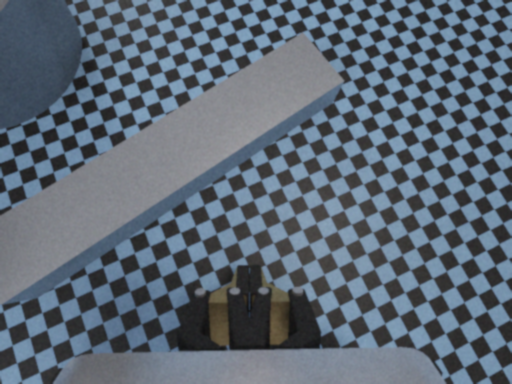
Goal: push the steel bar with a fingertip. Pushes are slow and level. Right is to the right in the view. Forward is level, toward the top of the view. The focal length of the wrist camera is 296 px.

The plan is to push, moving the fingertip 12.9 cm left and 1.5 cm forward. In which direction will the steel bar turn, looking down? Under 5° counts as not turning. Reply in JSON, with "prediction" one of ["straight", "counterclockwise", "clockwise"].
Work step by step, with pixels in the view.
The push goes from (249, 286) to (5, 257).
In the view, it goes mostly left.
The center of mass is at (175, 160).
The push's line passes below the center of mass.
Pushing left, below the center of mass, turns it clockwise.
Answer: {"prediction": "clockwise"}

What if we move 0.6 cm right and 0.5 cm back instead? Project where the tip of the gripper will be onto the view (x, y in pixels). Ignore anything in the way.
(260, 296)
